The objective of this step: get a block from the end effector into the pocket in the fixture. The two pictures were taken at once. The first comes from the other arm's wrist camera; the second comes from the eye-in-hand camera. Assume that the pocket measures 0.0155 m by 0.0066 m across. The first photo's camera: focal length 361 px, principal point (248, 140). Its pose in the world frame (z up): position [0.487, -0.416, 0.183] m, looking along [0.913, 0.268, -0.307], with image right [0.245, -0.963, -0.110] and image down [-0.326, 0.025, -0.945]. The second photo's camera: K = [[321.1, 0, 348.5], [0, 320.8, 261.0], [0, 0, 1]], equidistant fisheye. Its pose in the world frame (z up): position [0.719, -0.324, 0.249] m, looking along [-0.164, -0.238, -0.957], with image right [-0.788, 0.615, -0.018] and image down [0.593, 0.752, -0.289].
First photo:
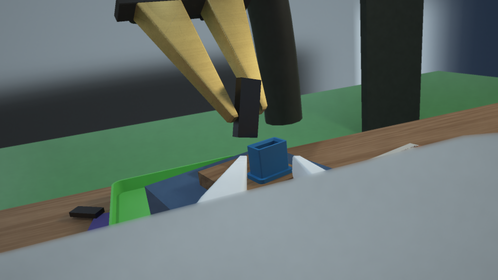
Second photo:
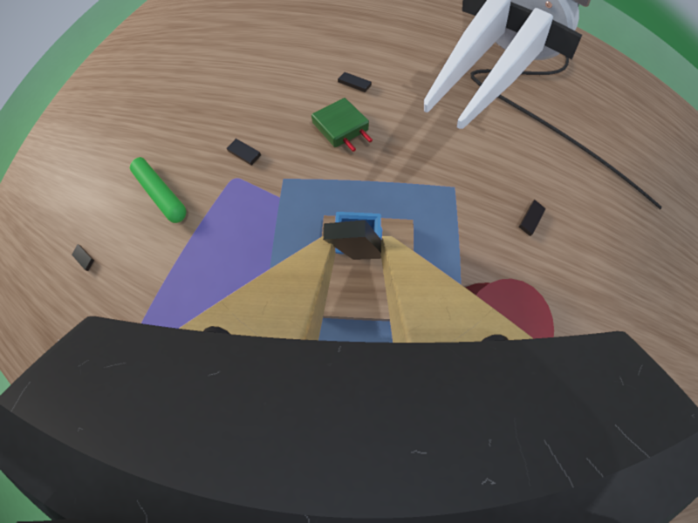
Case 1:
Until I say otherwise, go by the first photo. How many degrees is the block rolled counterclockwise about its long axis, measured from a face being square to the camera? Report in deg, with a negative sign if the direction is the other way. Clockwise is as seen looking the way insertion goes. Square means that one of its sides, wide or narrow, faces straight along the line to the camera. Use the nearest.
35
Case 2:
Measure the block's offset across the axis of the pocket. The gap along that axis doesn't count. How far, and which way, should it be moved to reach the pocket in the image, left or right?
13 mm right
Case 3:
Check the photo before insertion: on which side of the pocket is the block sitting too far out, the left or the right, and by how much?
The left, 13 mm
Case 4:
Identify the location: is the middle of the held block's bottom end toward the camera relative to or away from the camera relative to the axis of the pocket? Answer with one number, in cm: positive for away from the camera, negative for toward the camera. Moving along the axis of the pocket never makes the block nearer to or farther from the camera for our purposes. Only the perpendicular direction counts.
0.9
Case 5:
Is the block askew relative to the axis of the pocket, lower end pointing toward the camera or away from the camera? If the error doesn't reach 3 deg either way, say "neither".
Toward
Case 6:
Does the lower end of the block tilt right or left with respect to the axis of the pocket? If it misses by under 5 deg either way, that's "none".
Left
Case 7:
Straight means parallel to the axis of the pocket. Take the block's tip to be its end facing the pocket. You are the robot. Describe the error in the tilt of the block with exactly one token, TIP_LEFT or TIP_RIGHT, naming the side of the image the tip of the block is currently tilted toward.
TIP_LEFT
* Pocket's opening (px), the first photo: (266, 143)
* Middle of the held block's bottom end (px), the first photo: (245, 137)
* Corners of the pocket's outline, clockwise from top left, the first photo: (252, 145), (273, 138), (280, 140), (259, 148)
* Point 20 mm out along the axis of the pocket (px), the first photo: (263, 110)
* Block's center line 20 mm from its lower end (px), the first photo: (247, 104)
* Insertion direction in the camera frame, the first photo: [0.11, 0.95, 0.31]
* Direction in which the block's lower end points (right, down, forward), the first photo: [-0.06, 1.00, 0.07]
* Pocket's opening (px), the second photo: (357, 224)
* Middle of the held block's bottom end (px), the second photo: (369, 252)
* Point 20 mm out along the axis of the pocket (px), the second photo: (358, 204)
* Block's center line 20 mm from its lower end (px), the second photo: (356, 241)
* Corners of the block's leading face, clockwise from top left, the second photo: (353, 247), (386, 245), (386, 258), (353, 259)
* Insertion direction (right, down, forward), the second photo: [0.02, 0.29, 0.96]
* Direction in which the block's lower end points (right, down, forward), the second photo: [0.30, 0.19, 0.93]
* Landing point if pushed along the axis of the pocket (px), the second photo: (369, 254)
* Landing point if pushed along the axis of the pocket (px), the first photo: (245, 141)
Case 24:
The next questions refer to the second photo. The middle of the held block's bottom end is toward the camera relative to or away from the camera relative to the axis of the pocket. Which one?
Toward
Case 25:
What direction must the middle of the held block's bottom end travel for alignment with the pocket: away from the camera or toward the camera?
Away
